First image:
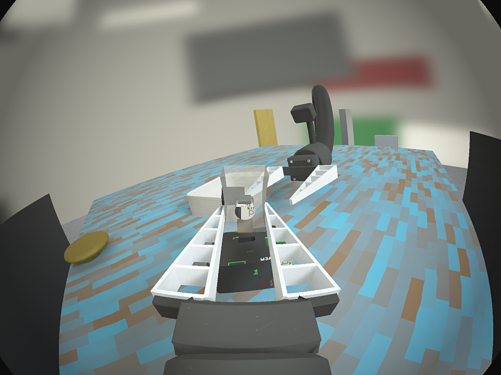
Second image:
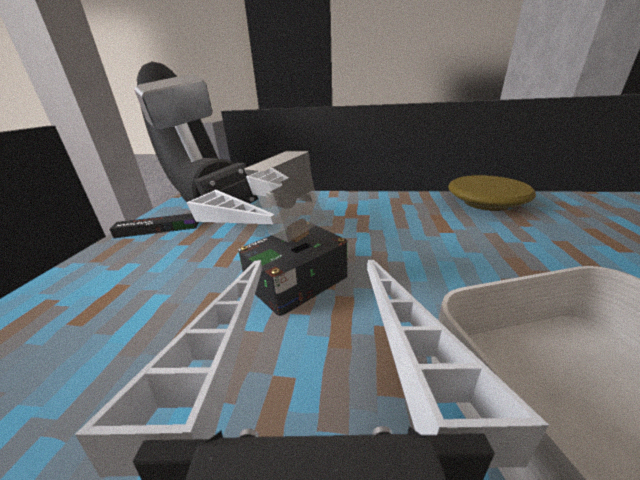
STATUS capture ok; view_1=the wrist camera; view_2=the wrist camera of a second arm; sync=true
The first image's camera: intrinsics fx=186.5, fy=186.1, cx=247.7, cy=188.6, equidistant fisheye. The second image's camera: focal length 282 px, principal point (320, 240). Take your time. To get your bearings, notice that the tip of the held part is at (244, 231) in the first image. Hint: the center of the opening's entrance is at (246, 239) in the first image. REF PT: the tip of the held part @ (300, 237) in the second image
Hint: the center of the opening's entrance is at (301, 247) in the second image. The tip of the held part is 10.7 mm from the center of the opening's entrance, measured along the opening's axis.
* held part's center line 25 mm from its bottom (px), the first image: (244, 211)
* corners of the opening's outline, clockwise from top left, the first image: (238, 238), (254, 236), (255, 240), (238, 242)
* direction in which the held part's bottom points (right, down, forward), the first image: [0.00, 0.91, 0.42]
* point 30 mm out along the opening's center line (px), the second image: (298, 216)
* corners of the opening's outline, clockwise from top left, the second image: (289, 249), (306, 242), (312, 246), (296, 253)
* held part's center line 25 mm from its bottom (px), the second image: (292, 211)
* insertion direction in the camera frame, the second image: [0.04, 0.88, 0.48]
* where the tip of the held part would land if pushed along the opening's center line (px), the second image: (301, 247)
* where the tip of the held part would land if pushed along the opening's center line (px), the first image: (246, 239)
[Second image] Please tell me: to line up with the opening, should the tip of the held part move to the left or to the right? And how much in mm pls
0.1 mm left
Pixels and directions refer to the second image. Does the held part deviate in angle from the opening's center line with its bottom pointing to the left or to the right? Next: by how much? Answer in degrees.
11 deg right
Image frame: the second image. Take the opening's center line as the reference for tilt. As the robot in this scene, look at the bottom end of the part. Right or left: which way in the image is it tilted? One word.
right
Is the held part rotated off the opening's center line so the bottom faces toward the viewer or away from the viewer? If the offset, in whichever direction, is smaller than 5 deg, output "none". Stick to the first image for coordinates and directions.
away
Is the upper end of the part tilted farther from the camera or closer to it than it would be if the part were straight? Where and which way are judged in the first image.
closer
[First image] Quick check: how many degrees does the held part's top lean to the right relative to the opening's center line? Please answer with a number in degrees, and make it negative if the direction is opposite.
8
